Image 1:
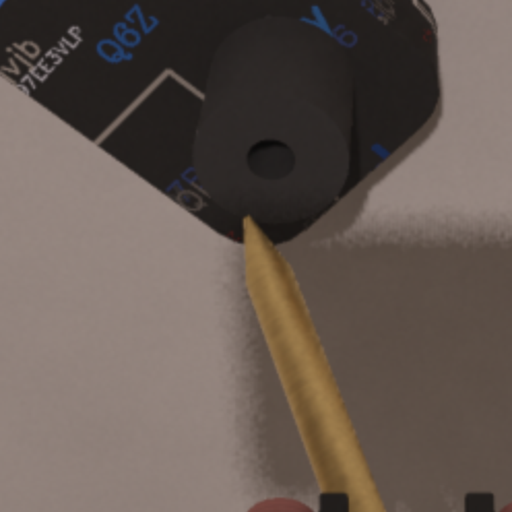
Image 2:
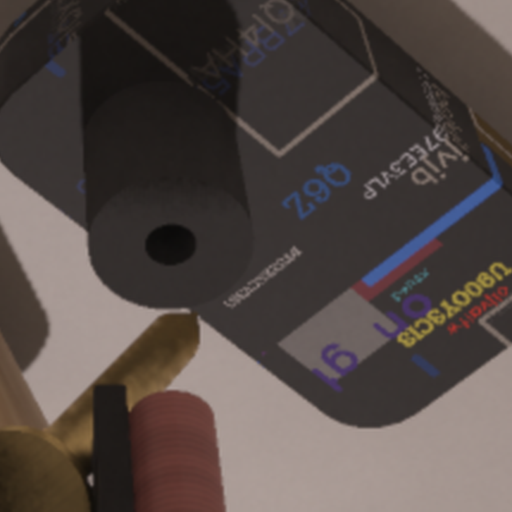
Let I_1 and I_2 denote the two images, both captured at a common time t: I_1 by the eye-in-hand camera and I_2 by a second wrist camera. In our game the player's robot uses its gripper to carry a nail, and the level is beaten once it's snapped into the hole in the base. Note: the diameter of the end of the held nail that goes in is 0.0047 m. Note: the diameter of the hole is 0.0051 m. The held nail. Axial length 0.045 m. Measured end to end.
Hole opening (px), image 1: (270, 159)
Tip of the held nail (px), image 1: (247, 218)
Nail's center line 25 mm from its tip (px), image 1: (331, 443)
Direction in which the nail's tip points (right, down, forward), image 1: [-0.36, -0.74, 0.57]
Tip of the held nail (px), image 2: (195, 315)
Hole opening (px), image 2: (170, 244)
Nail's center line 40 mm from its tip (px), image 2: (44, 477)
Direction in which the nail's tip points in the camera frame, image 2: [0.36, -0.06, 0.93]
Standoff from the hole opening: 10.3 mm
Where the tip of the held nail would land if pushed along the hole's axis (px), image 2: (186, 244)
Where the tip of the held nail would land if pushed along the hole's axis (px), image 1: (256, 160)
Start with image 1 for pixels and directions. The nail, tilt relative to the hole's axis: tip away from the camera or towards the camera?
Towards
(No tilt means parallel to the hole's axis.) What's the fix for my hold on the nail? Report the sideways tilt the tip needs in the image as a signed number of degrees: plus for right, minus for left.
25°
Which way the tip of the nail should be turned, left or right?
It should be turned to the right.
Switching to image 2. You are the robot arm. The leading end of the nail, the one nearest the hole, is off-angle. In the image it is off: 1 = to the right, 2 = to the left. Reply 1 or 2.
1
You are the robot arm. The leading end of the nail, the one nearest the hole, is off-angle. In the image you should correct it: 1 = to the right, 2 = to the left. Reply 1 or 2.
2
